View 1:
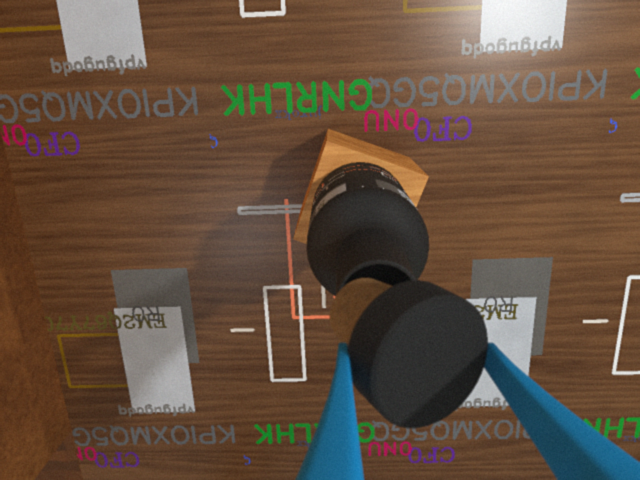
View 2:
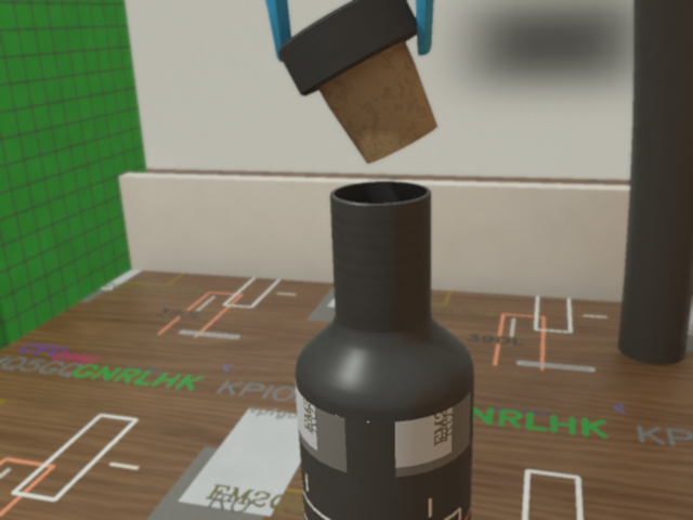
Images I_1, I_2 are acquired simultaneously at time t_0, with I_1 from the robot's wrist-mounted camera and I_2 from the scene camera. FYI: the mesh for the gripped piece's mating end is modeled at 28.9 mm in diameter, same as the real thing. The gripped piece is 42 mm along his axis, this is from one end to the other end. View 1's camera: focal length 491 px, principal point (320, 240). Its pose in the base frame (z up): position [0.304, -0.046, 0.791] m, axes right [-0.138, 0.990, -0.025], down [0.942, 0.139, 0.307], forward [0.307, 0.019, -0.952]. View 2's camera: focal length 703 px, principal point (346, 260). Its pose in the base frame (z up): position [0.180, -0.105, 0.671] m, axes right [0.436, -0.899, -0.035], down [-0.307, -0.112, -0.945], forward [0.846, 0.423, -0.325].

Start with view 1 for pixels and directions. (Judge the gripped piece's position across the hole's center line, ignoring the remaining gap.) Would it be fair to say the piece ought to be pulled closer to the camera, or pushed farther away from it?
pushed

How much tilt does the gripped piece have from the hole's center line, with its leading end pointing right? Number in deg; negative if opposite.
-27

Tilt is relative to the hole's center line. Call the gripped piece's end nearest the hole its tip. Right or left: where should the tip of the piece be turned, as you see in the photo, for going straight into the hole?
right
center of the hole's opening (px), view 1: (378, 300)
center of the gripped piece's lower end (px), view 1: (360, 310)
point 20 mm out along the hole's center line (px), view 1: (383, 324)
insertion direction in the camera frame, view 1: [0.02, -0.31, 0.95]
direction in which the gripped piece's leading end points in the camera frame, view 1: [-0.43, -0.24, 0.87]
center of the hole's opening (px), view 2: (380, 191)
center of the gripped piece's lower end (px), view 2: (402, 144)
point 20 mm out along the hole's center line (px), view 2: (379, 128)
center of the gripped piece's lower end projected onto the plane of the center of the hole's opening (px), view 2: (402, 195)
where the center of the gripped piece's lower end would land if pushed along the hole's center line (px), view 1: (358, 292)

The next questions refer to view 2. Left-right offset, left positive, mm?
-6.9 mm

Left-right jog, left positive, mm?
6.9 mm

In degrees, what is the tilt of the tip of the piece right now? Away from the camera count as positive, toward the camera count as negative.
-5°

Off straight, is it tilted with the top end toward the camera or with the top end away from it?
Top away
